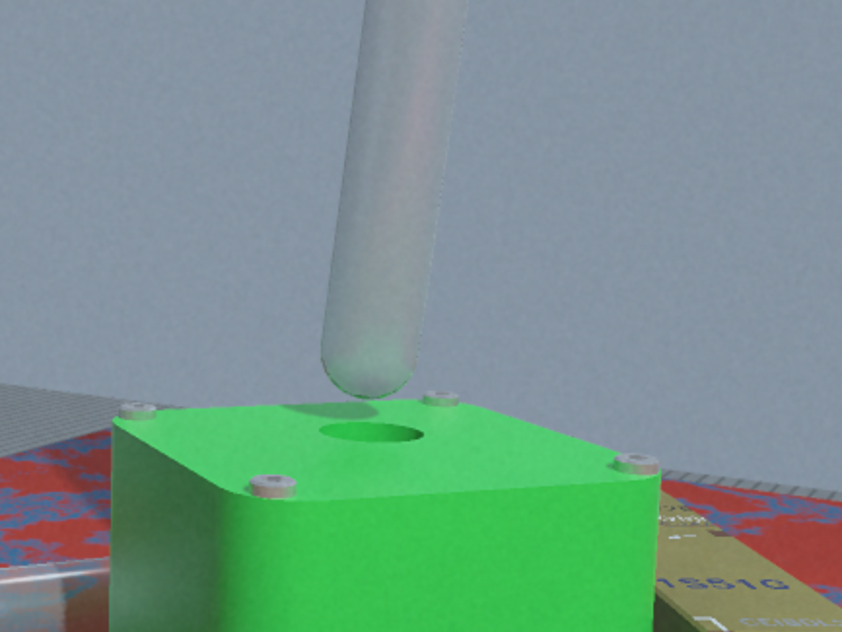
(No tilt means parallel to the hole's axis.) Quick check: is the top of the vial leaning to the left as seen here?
No.

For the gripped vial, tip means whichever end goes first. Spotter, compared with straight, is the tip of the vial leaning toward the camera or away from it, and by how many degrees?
Away from the camera, 2.5°

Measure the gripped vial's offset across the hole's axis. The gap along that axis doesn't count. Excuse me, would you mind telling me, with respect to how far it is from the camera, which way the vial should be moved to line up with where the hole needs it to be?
Nearer the camera

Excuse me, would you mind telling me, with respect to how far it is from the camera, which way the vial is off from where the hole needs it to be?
Too far from the camera

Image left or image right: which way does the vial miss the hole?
Image left

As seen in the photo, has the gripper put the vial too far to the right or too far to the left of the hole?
It has put it too far to the left.
